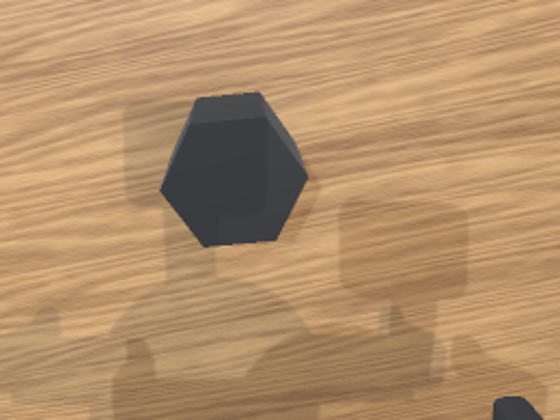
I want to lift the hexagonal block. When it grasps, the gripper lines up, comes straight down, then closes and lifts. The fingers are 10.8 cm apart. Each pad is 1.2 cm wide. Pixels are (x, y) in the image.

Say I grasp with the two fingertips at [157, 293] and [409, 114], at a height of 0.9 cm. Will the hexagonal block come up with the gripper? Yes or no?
No
